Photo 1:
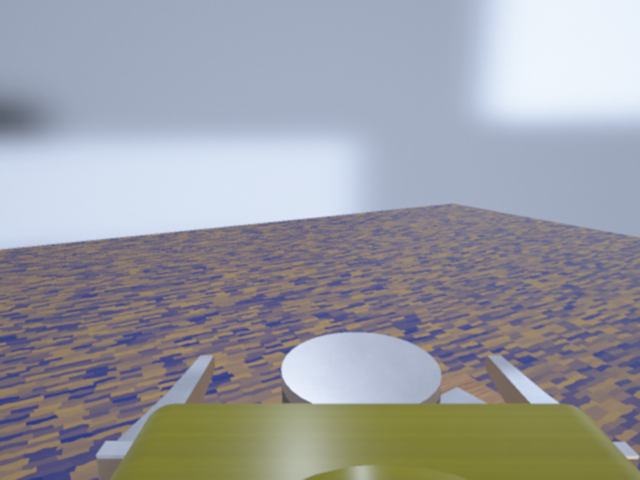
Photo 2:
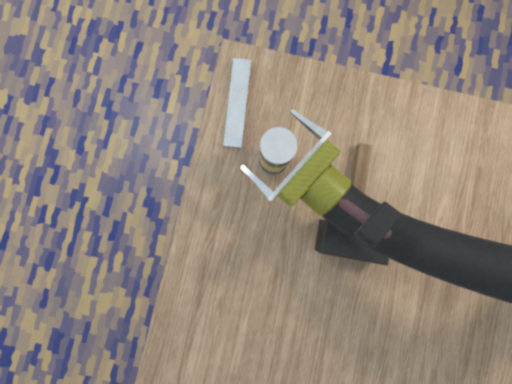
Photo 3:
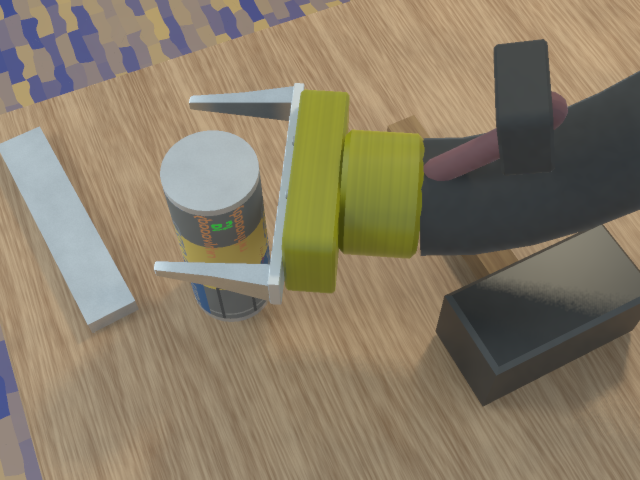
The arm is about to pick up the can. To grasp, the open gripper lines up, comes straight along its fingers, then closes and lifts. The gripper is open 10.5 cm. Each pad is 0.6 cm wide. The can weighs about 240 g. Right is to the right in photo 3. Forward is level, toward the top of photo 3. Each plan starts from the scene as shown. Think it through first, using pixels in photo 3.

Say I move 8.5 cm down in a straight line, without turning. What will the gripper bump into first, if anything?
Path of the gripper's tip: [173, 180] to [194, 257]
Height above the table: 12.4 cm to 3.9 cm
Nothing is in the way.
Answer: Nothing

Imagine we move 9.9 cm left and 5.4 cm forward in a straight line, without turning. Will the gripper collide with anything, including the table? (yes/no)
Path of the gripper's tip: [173, 180] to [10, 105]
Height above the table: 12.4 cm to 12.4 cm
After 1.5 cm, the body of the gripper hits the can at [260, 190].
Answer: yes

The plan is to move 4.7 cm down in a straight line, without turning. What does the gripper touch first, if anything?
Path of the gripper's tip: [173, 180] to [186, 226]
Height above the table: 12.4 cm to 7.7 cm
Nothing is in the way.
Answer: Nothing

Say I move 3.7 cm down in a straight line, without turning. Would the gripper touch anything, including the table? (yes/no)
Path of the gripper's tip: [173, 180] to [183, 216]
Height above the table: 12.4 cm to 8.7 cm
Nothing is in the way.
Answer: no

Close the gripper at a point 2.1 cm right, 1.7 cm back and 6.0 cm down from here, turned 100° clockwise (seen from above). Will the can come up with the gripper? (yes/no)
Open fingertips: [140, 240] and [307, 281]
Their height above the table: 6.5 cm
Way in: clear.
The fingers overlap it by 1.0 cm from their tips.
They only catch its edge, so the first finger pushes it aside.
Answer: no
